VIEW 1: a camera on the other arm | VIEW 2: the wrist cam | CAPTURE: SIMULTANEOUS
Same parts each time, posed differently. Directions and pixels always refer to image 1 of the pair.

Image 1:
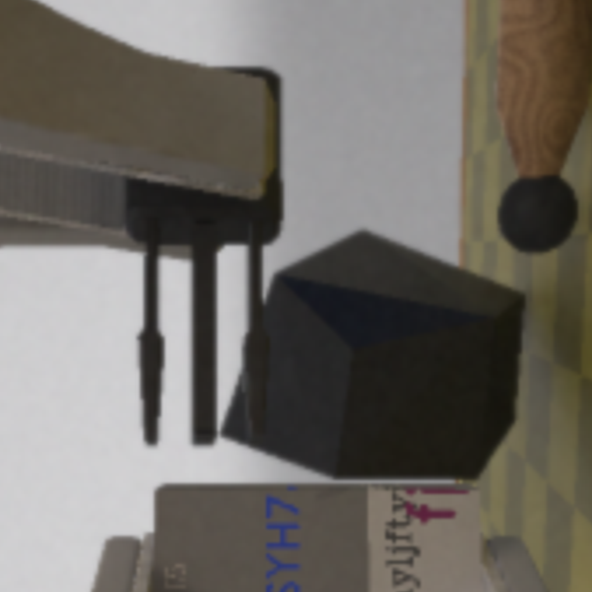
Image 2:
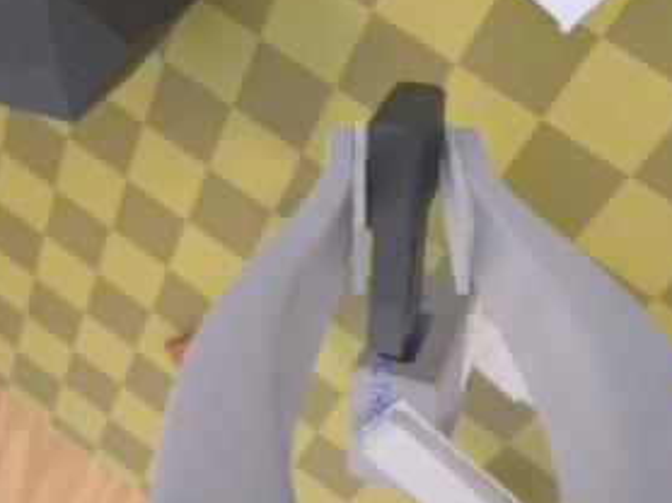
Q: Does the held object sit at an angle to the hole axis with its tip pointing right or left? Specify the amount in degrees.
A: right, 0.3°
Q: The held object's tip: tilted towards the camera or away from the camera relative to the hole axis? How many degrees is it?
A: away, 0.8°
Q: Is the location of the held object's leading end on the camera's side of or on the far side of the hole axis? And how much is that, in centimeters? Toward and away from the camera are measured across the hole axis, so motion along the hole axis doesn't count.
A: far side, 0.02 cm
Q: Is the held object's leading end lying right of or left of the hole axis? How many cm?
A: left, 0.94 cm
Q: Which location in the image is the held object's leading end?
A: (203, 440)
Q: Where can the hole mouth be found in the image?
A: (271, 502)

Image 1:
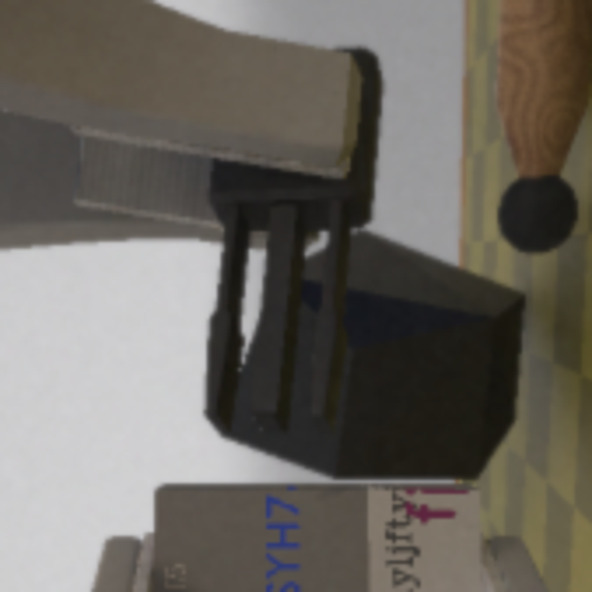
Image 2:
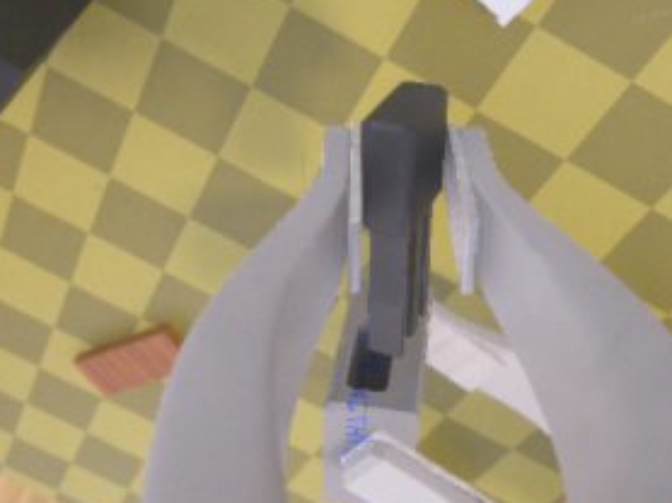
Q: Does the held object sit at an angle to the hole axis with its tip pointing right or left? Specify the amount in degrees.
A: left, 5.4°
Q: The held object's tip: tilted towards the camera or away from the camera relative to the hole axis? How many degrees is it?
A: towards, 2.4°
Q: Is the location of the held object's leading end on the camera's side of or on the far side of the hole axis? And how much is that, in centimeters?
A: camera's side, 0.52 cm
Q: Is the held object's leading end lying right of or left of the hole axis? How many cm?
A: left, 0.03 cm
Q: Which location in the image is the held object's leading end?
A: (269, 424)
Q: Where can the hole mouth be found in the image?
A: (271, 502)

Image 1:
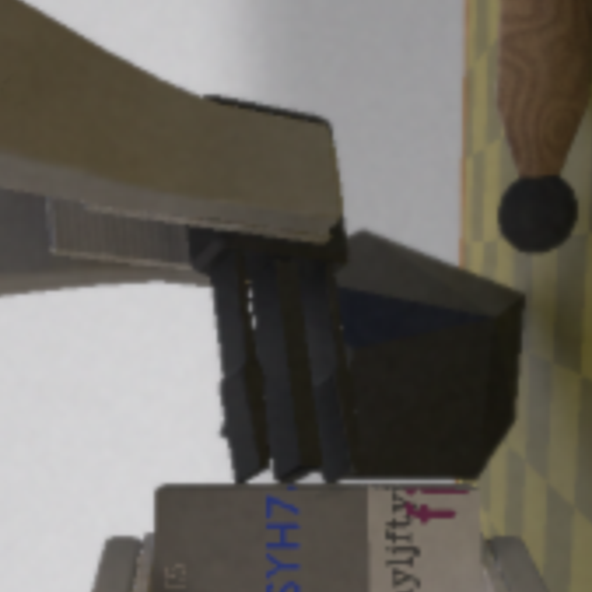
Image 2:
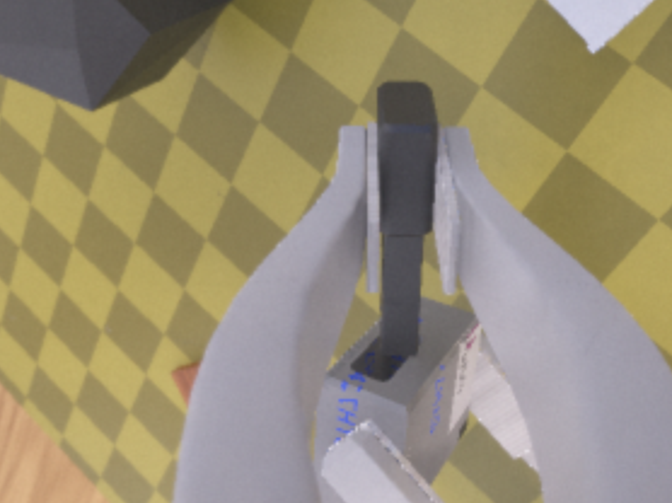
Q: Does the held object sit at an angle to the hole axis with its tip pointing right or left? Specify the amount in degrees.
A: right, 6.8°
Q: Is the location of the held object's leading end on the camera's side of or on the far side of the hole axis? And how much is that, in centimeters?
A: camera's side, 0.01 cm
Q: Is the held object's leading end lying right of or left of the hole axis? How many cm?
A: right, 0.36 cm
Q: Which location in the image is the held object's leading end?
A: (298, 476)
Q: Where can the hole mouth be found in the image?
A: (271, 502)

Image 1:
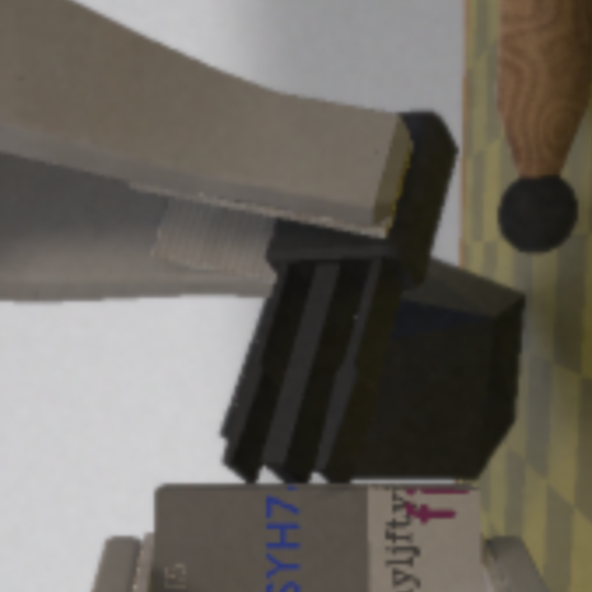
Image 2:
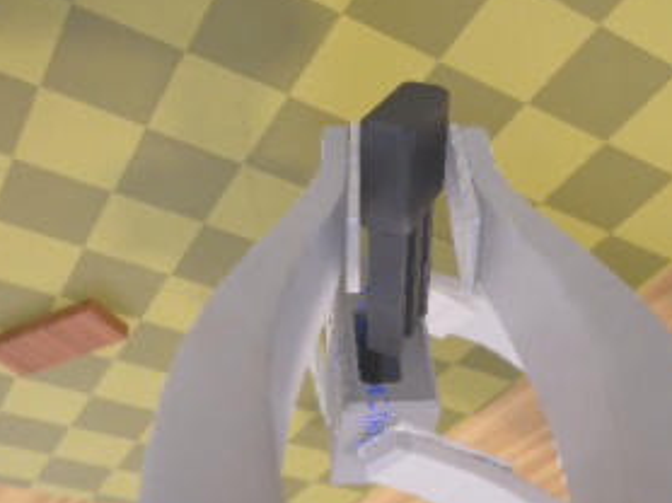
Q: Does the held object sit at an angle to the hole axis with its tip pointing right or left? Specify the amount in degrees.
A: left, 15.3°
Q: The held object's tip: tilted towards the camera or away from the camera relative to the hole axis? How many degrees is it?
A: towards, 4.1°
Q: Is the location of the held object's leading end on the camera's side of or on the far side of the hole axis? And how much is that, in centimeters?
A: camera's side, 0.44 cm
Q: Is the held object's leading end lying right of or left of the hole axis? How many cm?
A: right, 0.17 cm
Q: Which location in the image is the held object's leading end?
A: (284, 477)
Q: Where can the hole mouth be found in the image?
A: (271, 502)
